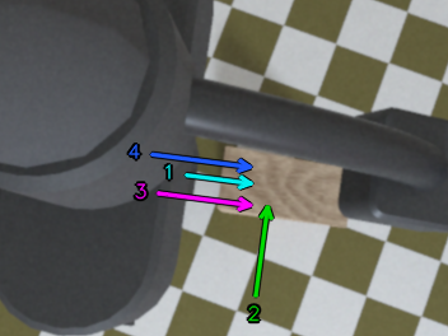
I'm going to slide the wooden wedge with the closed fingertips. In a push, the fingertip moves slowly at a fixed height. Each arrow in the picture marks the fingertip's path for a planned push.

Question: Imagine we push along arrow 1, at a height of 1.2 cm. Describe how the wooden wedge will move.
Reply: It slides along with almost no turn.
